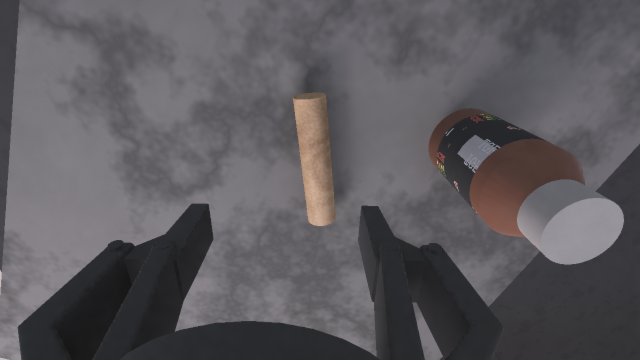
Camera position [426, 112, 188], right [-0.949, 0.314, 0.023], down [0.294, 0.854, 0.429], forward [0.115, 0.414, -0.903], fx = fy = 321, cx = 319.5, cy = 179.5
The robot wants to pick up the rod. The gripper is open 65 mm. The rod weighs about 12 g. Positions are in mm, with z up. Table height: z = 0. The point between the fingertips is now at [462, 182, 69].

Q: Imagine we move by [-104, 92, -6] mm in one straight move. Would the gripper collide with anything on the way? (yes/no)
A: no

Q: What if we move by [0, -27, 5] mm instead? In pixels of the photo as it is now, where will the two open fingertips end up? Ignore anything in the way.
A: [176, 173] and [343, 176]

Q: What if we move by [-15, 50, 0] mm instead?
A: [284, 294] and [414, 295]
